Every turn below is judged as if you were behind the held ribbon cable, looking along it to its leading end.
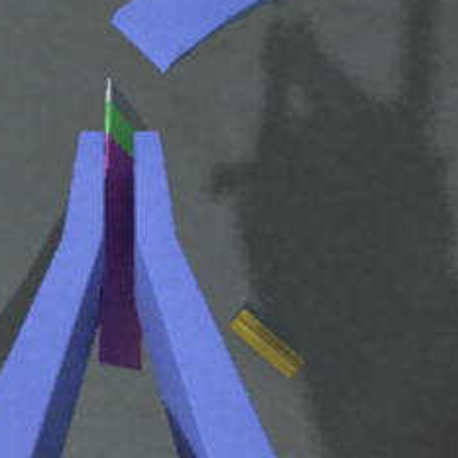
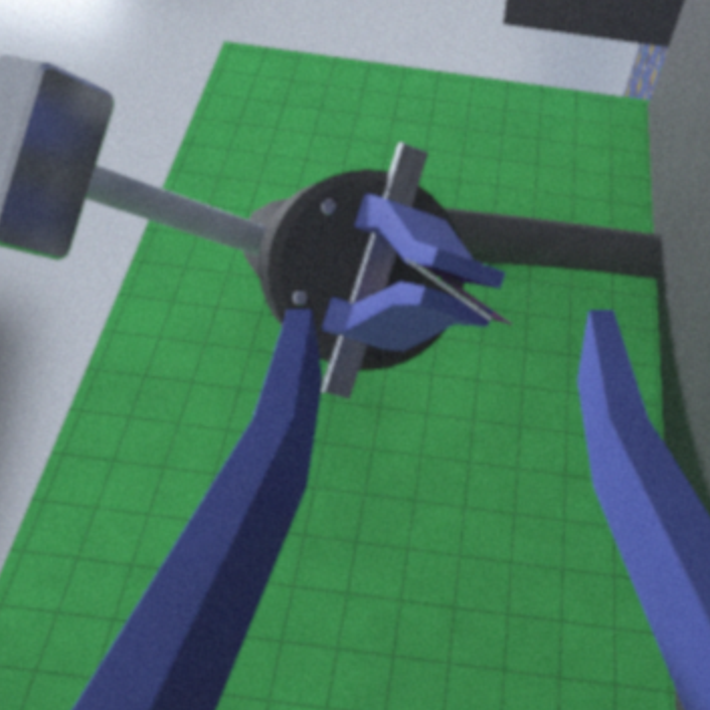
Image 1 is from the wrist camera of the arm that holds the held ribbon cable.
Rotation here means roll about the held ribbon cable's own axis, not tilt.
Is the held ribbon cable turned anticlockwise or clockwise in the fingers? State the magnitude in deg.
anticlockwise, 18°

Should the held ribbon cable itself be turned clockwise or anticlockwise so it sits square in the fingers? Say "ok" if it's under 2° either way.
clockwise
